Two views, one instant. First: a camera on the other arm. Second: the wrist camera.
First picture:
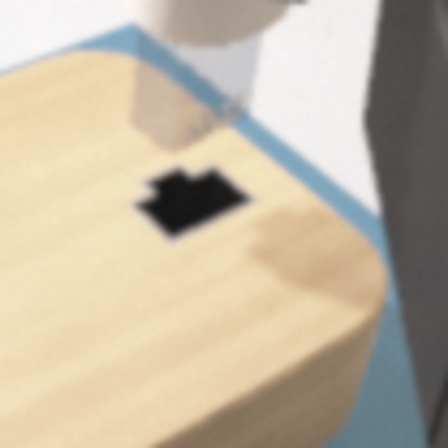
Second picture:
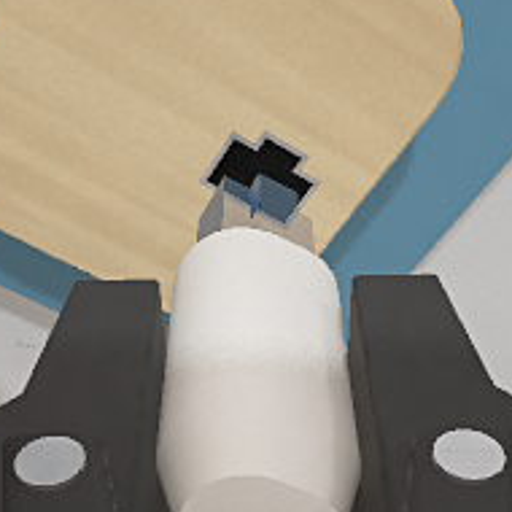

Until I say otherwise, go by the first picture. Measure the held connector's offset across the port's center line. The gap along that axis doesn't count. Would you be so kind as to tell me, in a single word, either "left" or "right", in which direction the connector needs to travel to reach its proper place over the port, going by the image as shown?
right
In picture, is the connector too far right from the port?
No
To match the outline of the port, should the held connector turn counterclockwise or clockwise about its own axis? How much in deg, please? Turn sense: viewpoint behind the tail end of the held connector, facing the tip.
clockwise, 3°
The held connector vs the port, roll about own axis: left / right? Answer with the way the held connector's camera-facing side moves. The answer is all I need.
right
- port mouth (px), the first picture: (193, 202)
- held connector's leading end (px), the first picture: (190, 121)
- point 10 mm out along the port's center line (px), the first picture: (204, 133)
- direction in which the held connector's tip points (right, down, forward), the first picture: [-0.07, 0.84, 0.54]
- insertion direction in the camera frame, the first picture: [-0.07, 0.84, 0.54]
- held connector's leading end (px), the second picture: (254, 218)
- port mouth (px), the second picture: (259, 182)
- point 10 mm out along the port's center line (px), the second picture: (261, 222)
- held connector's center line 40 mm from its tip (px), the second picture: (258, 459)
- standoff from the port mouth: 11.7 mm
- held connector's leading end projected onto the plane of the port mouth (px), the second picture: (254, 171)
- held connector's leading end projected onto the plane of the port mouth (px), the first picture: (178, 203)
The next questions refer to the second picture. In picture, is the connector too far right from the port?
No
